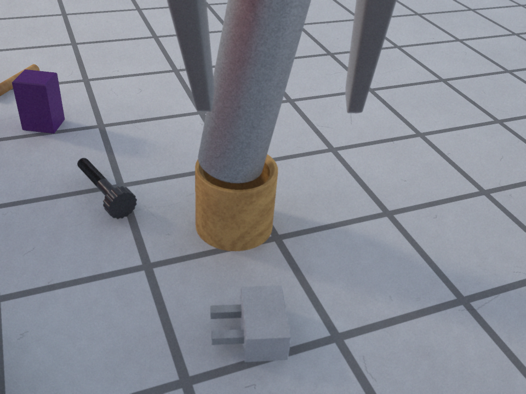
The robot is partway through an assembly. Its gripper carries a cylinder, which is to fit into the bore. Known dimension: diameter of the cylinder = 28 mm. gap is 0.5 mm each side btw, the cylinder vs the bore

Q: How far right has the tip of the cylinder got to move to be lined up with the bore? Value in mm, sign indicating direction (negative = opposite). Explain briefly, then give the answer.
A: Leading end at (230, 164), bore at (236, 166)
Gap along the axis ≈ 3.1 mm
Pushed straight in, it lands at (229, 170)
Its miss has a component of 6.8 px left
Scale that way ≈ 2.32 px/mm
Offset = 6.8 / 2.32 = 2.9 mm
=> 2.9
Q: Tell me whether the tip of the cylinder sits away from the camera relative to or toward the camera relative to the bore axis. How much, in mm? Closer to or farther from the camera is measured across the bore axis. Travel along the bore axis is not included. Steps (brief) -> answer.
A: Leading end at (230, 164), bore at (236, 166)
Gap along the axis ≈ 3.1 mm
Pushed straight in, it lands at (229, 170)
Its miss has a component of 3.7 px toward the camera
Scale that way ≈ 1.33 px/mm
Offset = 3.7 / 1.33 = 2.8 mm
=> 2.8 mm toward
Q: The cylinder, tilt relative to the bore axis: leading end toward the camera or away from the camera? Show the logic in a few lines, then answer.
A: If it were straight, the cylinder would be seen about 55° from end-on
It's seen about 54° from end-on
Its top leans 55 - 54 = 1° toward the camera, so its leading end points away from the camera
=> Away
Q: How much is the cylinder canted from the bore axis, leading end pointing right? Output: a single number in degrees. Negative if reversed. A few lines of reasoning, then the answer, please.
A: Leading end at (230, 164)
50 mm back along its center line: (255, 58)
If it were straight, that would be at (234, 53)
The difference has a component of 21.1 px right
At about 2.69 px/mm, that's 21.1 / 2.69 = 7.8 mm
Its top leans asin(7.8 / 50) = 9° that way, so its leading end points left
=> -9
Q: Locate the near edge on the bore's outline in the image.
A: (236, 187)
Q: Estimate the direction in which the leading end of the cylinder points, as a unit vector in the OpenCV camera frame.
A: [-0.22, 0.75, 0.62]
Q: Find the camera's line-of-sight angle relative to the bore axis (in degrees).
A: 55
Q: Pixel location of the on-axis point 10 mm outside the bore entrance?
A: (237, 147)
